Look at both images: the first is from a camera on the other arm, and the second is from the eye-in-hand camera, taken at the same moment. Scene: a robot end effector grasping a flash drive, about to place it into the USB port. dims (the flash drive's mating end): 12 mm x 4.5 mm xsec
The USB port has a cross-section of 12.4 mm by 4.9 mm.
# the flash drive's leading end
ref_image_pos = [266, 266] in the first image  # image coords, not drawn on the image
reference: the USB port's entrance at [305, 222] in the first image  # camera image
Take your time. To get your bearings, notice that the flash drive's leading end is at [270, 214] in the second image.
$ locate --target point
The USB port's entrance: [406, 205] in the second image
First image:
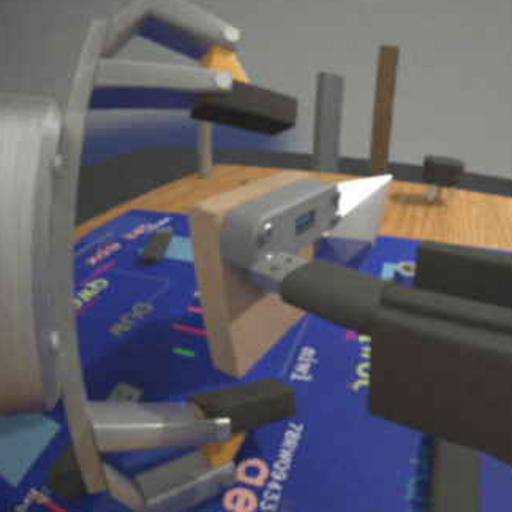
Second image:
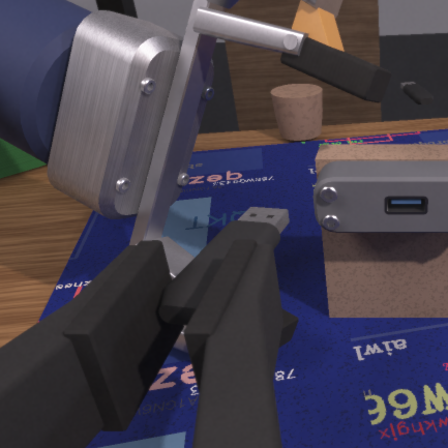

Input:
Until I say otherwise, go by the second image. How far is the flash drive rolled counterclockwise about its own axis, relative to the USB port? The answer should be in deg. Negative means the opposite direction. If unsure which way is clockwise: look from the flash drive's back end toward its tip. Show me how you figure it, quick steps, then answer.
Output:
Across its tip, its midline runs from [251, 212] to [288, 215]
Matched to the USB port, that would run from [251, 212] to [288, 215]
So it's rolled about 0°
Answer: 0

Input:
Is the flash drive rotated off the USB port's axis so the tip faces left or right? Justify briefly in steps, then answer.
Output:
Tip at [270, 214]
50 mm back along its center line: [186, 310]
If it were straight, that would be at [223, 318]
The difference has a component of 38.9 px left
At about 4.56 px/mm, that's 38.9 / 4.56 = 8.5 mm
Its back end leans asin(8.5 / 50) = 10° that way, so its tip points right
Answer: Right

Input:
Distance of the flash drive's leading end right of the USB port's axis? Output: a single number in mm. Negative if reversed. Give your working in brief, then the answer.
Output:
Tip at [270, 214], USB port at [406, 205]
Gap along the axis ≈ 12.8 mm
Pushed straight in, it lands at [278, 195]
Its miss has a component of 126.8 px left
Scale that way ≈ 3.12 px/mm
Offset = 126.8 / 3.12 = 40.6 mm
Answer: -40.6
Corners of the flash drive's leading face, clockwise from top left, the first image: [248, 266], [281, 250], [282, 265], [250, 283]
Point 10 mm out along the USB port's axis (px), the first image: [329, 227]
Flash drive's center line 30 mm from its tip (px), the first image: [365, 302]
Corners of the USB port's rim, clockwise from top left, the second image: [386, 198], [425, 198], [425, 212], [387, 212]
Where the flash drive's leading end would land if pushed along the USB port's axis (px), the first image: [229, 255]

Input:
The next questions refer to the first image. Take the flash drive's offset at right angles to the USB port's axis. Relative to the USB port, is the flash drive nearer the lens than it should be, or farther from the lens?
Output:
Nearer

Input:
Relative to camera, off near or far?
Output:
Near

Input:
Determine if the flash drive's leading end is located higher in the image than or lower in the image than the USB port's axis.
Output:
Lower

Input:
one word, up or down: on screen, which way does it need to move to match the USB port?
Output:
up
